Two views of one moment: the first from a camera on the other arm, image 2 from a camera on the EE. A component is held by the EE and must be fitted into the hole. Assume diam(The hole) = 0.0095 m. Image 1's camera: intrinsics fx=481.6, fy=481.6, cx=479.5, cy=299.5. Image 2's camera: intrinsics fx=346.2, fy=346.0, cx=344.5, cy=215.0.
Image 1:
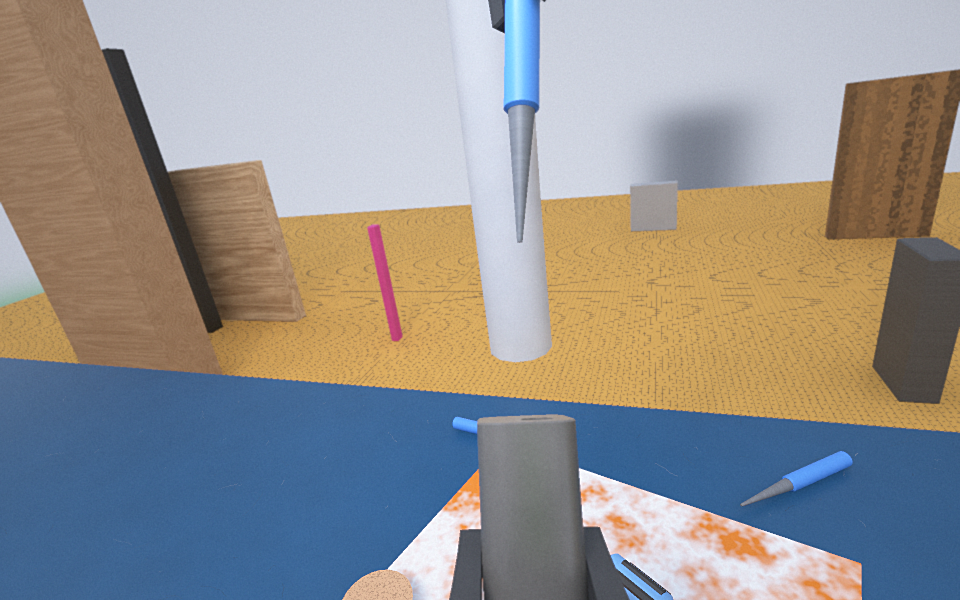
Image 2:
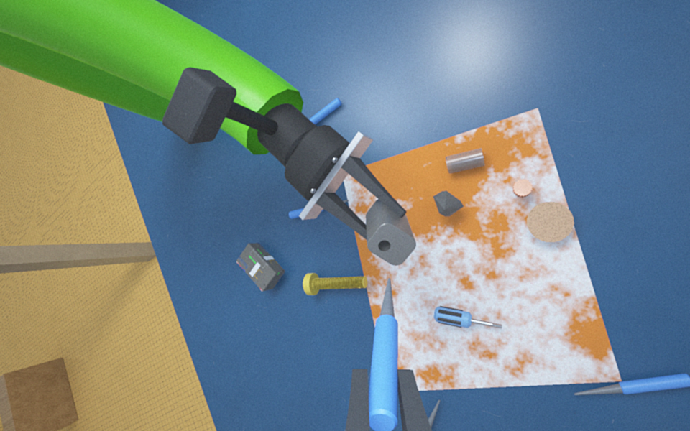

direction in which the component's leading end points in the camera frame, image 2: [0.15, -0.36, 0.92]
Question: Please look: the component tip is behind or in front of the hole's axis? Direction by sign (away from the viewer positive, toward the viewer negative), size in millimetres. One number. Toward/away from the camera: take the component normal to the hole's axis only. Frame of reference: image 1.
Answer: -2.9
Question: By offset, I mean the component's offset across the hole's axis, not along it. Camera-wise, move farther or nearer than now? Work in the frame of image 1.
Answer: Farther
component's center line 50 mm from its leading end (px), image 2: (386, 334)
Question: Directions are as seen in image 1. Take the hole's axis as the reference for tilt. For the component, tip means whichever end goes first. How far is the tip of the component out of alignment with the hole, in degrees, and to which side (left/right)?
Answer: 4 degrees, left
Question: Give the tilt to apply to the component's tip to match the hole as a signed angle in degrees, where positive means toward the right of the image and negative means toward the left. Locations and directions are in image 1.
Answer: +4°
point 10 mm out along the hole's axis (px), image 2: (385, 251)
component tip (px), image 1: (519, 242)
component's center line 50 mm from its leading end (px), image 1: (521, 86)
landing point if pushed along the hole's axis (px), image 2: (383, 241)
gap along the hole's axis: 52.9 mm
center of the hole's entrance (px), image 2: (384, 245)
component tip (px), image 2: (389, 279)
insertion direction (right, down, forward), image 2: [0.03, -0.36, 0.93]
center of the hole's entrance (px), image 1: (536, 418)
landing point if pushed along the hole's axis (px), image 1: (530, 419)
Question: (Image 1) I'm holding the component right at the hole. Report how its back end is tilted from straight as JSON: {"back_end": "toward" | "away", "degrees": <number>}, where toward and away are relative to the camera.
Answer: {"back_end": "toward", "degrees": 5}
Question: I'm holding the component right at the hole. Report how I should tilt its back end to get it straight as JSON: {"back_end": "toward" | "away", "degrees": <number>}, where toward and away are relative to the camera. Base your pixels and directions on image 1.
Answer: {"back_end": "away", "degrees": 5}
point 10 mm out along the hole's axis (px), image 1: (534, 384)
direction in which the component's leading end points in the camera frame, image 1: [-0.02, 1.00, -0.09]
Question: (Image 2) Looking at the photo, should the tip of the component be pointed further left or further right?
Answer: It should be pointed further left.
